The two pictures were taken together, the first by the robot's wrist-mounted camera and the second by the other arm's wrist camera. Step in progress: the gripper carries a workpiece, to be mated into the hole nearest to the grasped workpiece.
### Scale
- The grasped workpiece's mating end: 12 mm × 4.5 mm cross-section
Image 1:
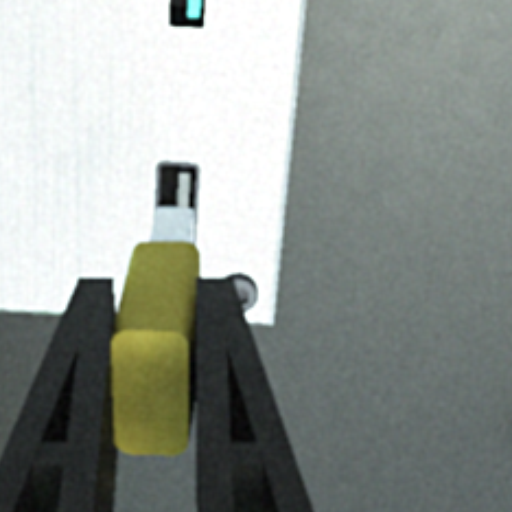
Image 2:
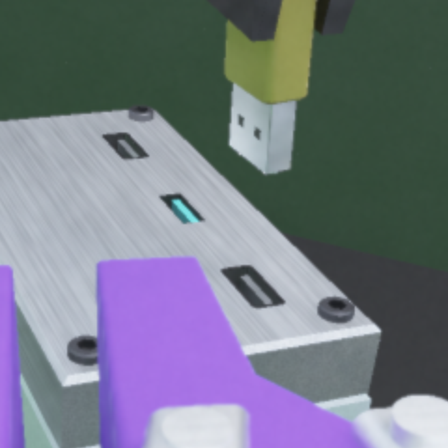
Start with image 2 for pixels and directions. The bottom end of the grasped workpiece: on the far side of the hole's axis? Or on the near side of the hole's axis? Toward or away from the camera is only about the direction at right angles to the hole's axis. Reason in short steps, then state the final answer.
Image 2: tip at (259, 157), hole at (252, 286)
Image 1: tip at (174, 254), hole at (176, 209)
Let g be the gap along the axis, d the offset away from image 2's camera, and s the offset to the right in image 2
s ≈ -1.7 mm
In image 2 it looks 20.6 mm out along the axis: 0.87 g + 0.5 d = 20.6
In image 1 it looks 5.4 mm out along the axis: 0.37 g - 0.79 d + 0.48 s = 5.4
Solving: g = 22.2 mm, d = 2.5 mm
Answer: far side
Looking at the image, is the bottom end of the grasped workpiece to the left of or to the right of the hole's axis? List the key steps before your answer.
Tip at (259, 157), hole at (252, 286)
Gap along the axis ≈ 22.2 mm
Pushed straight in, it lands at (243, 277)
Its miss has a component of 10.0 px left
Scale that way ≈ 5.91 px/mm
Offset = 10.0 / 5.91 = 1.7 mm
Answer: left
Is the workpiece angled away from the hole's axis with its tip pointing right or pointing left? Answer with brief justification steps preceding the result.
Tip at (259, 157)
10 mm back along its center line: (263, 99)
If it were straight, that would be at (266, 98)
The difference has a component of 3.2 px left
At about 6.45 px/mm, that's 3.2 / 6.45 = 0.5 mm
Its rear end leans asin(0.5 / 10) = 3° that way, so its tip points right
Answer: right
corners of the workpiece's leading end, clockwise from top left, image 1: (155, 206), (193, 207), (193, 300), (156, 299)
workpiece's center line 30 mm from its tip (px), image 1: (153, 379)
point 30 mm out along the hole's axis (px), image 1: (173, 308)
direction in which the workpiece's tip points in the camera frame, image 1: [0.06, -0.50, 0.87]
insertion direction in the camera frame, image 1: [0.00, -0.50, 0.87]
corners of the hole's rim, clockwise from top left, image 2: (223, 270), (249, 266), (282, 302), (255, 306)
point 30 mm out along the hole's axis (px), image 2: (275, 119)
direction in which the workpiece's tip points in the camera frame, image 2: [0.01, 0.84, 0.55]
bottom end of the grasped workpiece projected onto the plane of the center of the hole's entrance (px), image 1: (176, 186)
